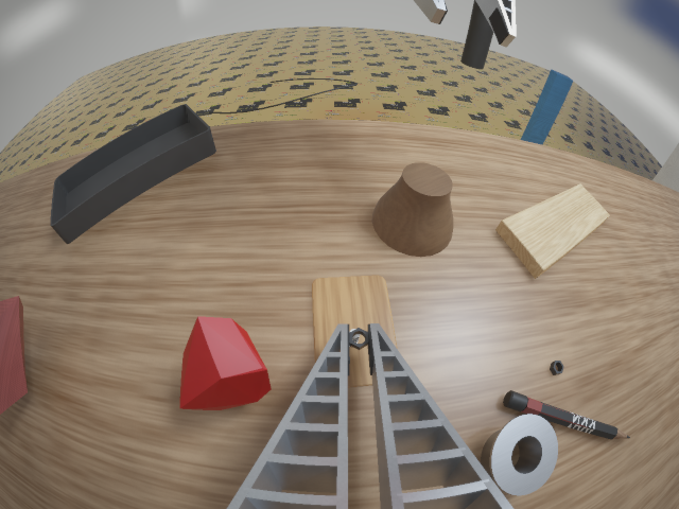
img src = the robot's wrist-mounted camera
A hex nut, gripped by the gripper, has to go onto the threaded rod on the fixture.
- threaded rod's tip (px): (354, 333)
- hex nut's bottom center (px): (358, 340)
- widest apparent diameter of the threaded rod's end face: 11 px
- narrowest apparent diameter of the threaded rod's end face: 10 px
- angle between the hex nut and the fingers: 60°
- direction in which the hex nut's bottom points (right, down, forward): [0.00, 0.57, 0.82]
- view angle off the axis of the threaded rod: 20°
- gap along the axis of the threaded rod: 2.9 mm
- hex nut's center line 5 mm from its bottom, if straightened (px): (359, 337)
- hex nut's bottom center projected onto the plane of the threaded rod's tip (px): (358, 342)

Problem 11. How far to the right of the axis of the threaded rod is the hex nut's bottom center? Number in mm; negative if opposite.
3.0

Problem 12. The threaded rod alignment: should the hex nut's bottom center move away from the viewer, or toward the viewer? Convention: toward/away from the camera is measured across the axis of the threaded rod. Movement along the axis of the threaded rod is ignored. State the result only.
away

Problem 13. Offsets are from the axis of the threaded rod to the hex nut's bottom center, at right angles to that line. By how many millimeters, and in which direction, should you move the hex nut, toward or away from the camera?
4.3 mm away from the camera
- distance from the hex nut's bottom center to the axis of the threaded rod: 5.2 mm
